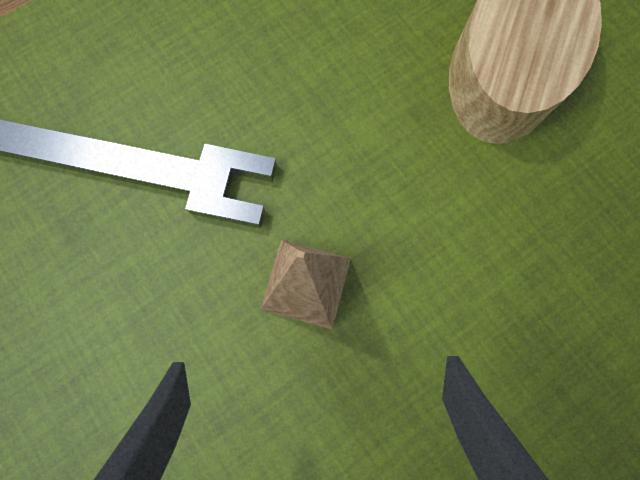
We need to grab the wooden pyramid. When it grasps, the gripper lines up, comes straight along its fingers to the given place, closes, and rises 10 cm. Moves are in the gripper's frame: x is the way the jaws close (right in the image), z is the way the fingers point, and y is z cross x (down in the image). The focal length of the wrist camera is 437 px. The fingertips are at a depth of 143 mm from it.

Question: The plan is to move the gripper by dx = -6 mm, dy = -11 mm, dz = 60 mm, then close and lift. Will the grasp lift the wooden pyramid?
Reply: Yes.

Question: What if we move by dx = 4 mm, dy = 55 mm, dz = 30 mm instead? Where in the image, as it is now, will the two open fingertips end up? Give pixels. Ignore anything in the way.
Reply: (231, 439) and (422, 434)

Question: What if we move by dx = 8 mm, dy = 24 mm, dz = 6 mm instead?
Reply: (224, 425) and (455, 420)

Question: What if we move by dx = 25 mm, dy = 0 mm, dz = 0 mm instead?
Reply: (263, 382) and (518, 377)

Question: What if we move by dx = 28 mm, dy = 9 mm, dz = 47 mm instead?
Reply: (284, 324) and (476, 320)
